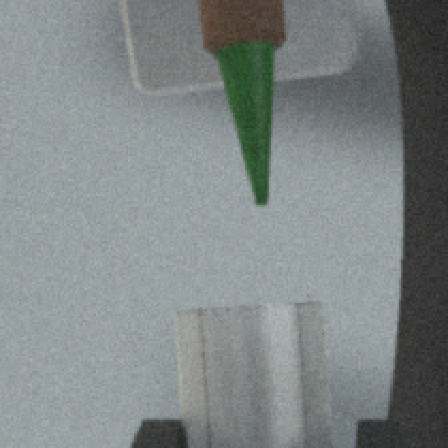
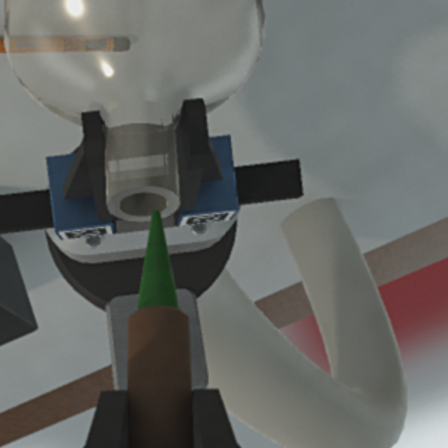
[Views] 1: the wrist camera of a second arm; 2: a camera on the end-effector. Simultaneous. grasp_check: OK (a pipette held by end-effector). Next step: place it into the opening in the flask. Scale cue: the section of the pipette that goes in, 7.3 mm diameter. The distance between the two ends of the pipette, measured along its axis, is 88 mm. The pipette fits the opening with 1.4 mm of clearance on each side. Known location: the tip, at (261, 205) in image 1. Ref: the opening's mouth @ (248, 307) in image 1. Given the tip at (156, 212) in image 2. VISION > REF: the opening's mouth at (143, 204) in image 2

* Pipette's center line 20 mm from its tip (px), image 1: (244, 38)
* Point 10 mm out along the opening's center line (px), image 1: (241, 208)
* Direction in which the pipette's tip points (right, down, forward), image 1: [0.11, 0.99, 0.05]
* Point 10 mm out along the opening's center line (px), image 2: (145, 249)
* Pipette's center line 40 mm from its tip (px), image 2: (160, 445)
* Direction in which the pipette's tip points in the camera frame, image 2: [-0.01, -0.96, 0.28]
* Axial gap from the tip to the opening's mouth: 12.6 mm
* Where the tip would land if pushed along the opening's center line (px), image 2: (152, 147)
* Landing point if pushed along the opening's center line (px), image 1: (269, 309)

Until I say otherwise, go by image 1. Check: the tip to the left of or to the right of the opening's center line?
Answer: Right

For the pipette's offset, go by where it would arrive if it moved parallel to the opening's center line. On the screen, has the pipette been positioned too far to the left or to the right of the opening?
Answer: It has been positioned too far to the right.

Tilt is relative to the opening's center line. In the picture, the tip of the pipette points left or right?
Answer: right

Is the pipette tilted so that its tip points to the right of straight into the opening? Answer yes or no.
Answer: yes

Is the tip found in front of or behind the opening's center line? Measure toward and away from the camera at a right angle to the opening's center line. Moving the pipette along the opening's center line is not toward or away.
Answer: Behind

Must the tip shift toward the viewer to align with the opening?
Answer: Yes

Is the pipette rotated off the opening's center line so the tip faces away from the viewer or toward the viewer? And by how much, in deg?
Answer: Toward, 1°
